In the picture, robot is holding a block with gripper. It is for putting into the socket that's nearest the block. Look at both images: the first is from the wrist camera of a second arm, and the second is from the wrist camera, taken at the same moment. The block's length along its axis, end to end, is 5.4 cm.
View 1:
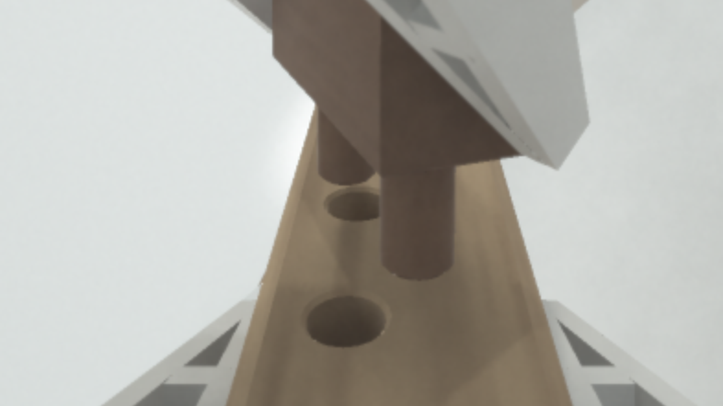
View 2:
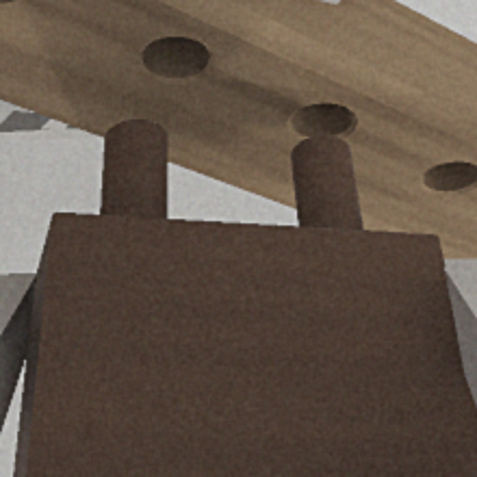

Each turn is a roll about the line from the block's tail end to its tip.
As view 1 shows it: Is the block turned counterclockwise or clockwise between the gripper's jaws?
Clockwise
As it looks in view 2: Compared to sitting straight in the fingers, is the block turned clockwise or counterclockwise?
Clockwise
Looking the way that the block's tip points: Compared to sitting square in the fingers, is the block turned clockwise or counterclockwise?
Clockwise
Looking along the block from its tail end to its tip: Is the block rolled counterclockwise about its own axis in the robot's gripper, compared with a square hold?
No
